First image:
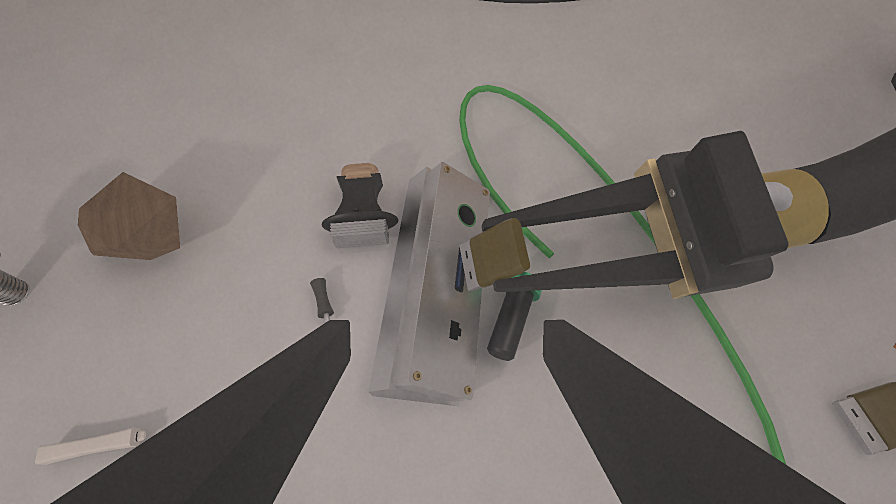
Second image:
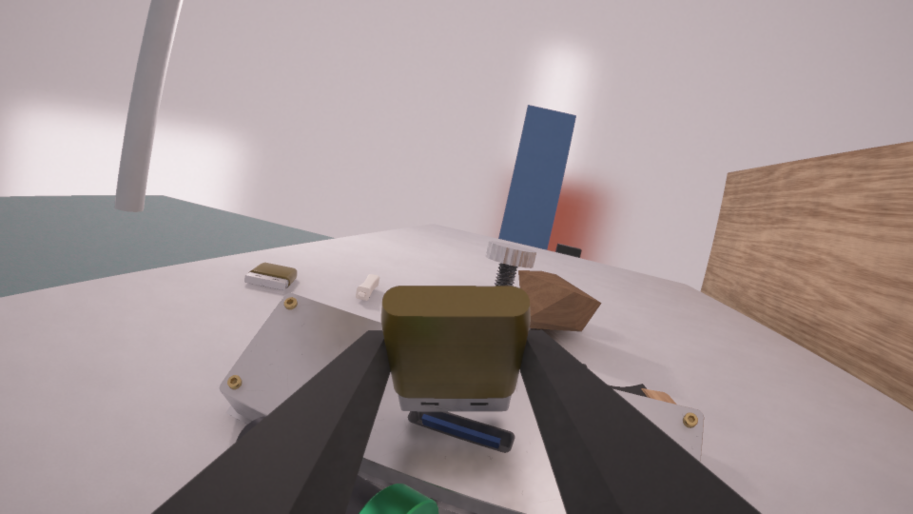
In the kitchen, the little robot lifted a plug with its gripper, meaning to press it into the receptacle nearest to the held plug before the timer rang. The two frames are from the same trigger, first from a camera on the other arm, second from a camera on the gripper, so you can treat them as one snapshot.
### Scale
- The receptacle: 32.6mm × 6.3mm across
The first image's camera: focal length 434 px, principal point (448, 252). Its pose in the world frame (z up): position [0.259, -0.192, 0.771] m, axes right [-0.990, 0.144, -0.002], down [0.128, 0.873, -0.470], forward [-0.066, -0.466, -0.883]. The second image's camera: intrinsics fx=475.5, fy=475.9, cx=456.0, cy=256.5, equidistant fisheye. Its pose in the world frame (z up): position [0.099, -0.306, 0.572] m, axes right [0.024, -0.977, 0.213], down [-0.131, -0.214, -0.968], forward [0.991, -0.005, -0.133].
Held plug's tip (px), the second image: (454, 403)
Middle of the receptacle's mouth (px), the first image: (461, 268)
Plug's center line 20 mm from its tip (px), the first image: (487, 258)
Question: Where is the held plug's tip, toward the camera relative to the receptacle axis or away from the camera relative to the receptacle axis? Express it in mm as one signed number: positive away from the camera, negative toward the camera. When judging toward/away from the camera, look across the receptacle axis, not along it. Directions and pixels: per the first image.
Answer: -4.1
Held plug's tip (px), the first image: (466, 267)
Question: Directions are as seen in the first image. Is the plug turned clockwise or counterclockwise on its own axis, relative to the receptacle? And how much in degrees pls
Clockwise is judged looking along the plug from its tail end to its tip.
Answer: 20° counterclockwise
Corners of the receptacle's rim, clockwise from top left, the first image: (459, 246), (466, 249), (462, 292), (455, 289)
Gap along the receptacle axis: 9.3 mm
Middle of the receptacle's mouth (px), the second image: (460, 427)
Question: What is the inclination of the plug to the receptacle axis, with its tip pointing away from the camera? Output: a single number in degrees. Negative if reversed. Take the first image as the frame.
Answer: -1
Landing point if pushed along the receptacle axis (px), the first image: (457, 271)
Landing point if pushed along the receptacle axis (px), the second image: (454, 417)
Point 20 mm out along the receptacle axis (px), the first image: (480, 260)
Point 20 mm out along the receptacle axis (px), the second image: (460, 397)
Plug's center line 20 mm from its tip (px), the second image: (455, 369)
